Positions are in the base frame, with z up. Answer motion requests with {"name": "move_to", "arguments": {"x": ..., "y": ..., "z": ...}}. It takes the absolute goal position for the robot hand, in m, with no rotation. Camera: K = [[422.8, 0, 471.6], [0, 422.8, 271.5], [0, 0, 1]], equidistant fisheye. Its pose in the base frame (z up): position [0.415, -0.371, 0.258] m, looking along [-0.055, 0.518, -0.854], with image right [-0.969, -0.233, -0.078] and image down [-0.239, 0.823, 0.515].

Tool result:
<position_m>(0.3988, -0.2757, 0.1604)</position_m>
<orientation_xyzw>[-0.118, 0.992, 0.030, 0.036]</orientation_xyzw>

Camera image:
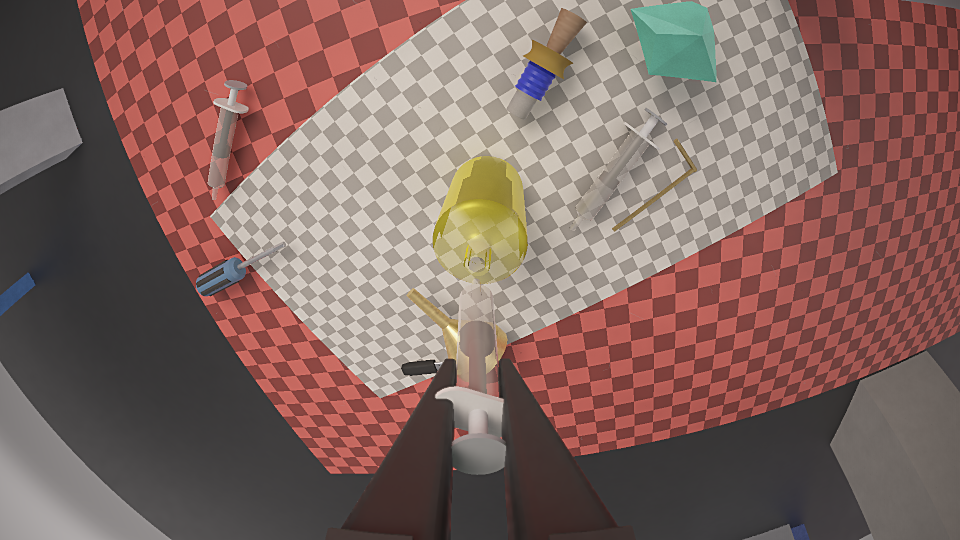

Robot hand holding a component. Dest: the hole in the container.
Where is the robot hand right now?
(0.3988, -0.2757, 0.1604)

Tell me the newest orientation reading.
[-0.118, 0.992, 0.030, 0.036]
